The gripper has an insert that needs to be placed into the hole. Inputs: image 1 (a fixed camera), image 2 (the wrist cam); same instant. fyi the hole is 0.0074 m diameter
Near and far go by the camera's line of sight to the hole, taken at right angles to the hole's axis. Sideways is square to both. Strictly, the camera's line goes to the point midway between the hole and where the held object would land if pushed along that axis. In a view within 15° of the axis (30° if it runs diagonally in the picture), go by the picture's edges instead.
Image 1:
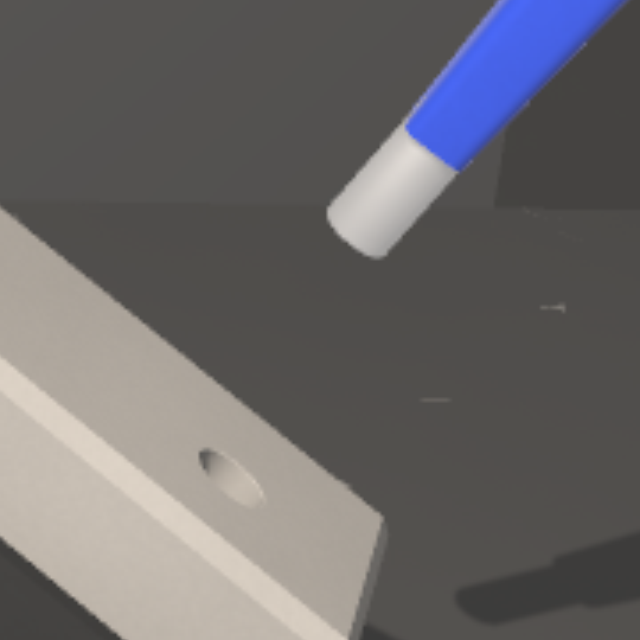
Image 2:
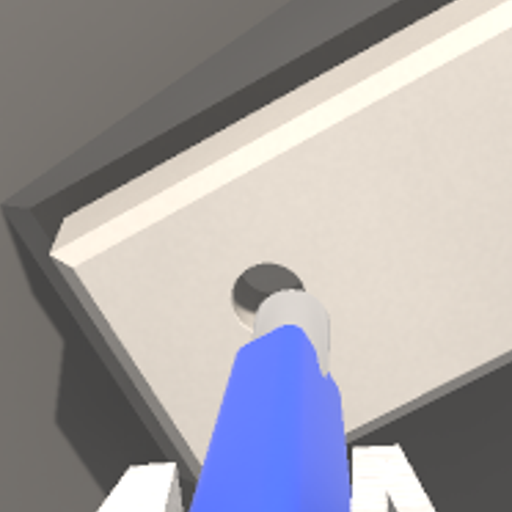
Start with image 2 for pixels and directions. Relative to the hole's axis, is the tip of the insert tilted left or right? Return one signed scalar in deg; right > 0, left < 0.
0

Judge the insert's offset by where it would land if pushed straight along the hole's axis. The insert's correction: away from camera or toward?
Away from the camera.

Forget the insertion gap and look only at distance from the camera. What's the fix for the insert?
Move it away from the camera.

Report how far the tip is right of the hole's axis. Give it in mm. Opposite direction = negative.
2

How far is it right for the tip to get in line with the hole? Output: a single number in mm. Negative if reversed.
-2
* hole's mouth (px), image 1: (232, 478)
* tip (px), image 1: (354, 233)
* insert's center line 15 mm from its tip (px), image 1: (460, 112)
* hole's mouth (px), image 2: (268, 299)
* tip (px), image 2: (292, 324)
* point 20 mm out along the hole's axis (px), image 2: (259, 378)
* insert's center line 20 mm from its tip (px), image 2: (284, 421)
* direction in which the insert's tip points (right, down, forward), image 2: [0.01, -0.49, 0.87]
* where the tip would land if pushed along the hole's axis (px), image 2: (300, 217)
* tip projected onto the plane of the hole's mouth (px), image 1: (162, 452)
